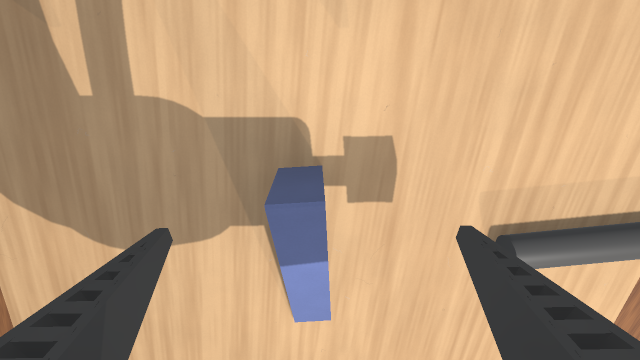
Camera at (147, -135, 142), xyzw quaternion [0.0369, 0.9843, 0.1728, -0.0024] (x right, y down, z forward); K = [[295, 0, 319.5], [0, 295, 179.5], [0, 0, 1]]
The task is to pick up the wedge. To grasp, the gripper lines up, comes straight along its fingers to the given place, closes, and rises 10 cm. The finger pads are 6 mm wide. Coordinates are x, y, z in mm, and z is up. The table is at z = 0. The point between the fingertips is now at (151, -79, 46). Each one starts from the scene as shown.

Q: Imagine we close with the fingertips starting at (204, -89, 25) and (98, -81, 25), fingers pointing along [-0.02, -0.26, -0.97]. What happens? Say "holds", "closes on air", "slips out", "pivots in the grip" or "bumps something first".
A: holds

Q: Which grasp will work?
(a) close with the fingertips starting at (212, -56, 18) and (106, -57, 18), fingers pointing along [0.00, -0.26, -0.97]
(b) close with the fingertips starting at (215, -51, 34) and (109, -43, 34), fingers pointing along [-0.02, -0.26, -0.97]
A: (a)

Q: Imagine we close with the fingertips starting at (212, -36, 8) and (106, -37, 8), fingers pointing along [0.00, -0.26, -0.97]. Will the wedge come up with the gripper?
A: Yes.

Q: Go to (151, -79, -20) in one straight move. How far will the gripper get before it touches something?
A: About 46 mm

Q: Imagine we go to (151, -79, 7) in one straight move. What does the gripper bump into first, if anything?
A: Nothing

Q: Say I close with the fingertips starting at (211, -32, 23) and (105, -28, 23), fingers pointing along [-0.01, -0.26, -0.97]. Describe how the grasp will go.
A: The fingers miss it, and close on air.

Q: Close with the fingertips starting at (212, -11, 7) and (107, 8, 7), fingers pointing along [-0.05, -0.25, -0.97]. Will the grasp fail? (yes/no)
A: yes

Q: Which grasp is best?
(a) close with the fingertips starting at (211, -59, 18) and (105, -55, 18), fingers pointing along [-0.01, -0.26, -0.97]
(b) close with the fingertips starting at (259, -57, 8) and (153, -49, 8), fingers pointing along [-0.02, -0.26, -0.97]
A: (a)

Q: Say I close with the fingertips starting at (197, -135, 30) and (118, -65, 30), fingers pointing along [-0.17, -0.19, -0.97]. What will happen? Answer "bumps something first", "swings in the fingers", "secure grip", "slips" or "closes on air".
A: slips

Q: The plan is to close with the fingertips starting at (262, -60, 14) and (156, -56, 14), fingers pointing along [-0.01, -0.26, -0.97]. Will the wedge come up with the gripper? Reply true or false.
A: false
